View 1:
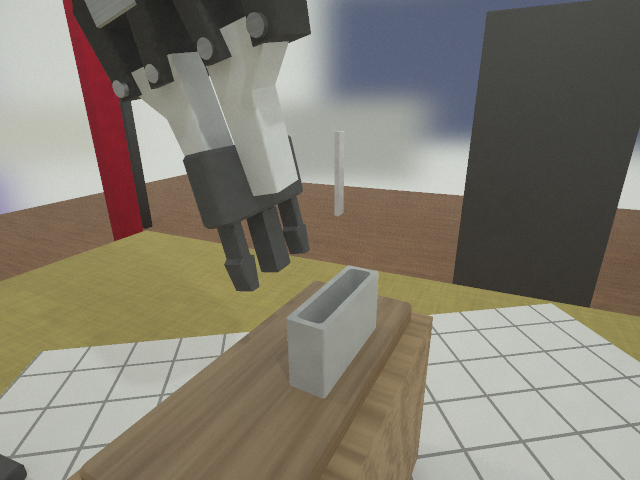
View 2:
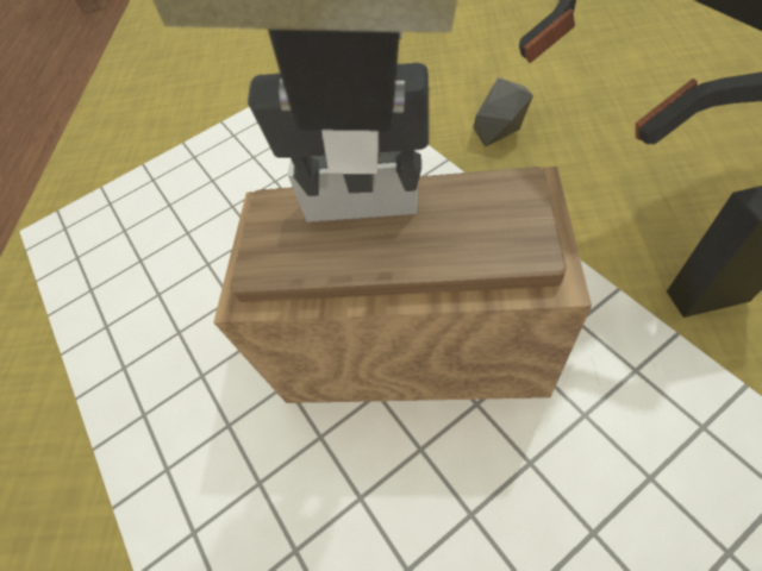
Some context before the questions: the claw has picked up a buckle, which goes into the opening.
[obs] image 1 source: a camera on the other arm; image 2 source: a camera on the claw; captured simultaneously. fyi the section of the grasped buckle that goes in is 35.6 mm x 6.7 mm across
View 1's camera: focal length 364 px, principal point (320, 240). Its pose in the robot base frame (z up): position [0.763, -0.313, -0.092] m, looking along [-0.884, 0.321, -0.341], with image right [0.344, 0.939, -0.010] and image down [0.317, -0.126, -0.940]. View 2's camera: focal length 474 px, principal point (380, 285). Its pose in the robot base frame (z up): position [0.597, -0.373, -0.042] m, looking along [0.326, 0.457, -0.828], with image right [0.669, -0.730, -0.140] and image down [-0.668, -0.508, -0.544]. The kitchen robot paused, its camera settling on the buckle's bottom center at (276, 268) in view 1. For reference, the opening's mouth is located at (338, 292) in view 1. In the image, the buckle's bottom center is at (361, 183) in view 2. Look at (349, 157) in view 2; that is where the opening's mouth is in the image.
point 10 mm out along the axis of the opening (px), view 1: (338, 262)
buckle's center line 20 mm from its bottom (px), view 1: (260, 208)
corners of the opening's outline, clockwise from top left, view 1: (295, 316), (350, 268), (372, 272), (321, 324)
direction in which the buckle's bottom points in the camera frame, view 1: [0.22, 0.94, 0.27]
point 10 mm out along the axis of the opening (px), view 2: (343, 133)
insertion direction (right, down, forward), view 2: [0.14, 0.54, 0.83]
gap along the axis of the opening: 6.6 mm
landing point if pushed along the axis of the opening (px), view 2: (365, 199)
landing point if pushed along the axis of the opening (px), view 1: (277, 286)
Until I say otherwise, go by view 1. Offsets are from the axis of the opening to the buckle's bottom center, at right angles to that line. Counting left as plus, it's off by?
19.3 mm
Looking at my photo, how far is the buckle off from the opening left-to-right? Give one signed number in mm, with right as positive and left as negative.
-19.3 mm
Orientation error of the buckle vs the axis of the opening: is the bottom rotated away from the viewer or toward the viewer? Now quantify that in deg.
toward, 4.3°
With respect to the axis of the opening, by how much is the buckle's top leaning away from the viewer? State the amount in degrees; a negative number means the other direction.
4.3
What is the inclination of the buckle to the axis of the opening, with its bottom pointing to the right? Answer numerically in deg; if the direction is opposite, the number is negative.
11.8
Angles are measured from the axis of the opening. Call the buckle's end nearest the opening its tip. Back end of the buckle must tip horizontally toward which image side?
Right
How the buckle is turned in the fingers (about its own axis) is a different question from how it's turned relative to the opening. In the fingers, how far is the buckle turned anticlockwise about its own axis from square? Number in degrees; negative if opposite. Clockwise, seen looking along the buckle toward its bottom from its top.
0.0
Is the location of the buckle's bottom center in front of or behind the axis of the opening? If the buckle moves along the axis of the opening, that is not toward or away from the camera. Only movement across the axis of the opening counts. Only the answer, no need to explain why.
behind
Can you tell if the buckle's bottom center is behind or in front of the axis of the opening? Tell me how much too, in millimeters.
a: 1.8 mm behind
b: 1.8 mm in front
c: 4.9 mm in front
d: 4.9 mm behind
d
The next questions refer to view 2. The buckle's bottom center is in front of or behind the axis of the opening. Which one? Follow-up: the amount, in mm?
in front, 19.9 mm
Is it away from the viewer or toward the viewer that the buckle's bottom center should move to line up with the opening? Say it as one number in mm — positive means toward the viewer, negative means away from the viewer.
-19.9
